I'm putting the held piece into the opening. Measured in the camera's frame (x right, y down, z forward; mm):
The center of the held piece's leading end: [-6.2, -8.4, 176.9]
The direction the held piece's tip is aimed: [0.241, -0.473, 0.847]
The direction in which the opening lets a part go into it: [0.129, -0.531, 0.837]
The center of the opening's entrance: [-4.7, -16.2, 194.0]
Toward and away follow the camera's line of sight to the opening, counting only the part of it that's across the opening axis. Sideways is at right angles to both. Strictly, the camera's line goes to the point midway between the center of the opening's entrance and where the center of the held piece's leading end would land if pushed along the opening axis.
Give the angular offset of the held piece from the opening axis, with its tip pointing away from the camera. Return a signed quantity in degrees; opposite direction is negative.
1

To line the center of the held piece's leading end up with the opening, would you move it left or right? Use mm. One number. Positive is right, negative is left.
-0.2

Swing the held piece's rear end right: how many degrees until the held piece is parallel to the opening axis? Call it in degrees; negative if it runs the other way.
7

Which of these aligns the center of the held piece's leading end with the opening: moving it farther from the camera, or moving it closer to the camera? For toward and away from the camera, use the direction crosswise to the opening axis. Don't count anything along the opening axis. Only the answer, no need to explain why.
farther
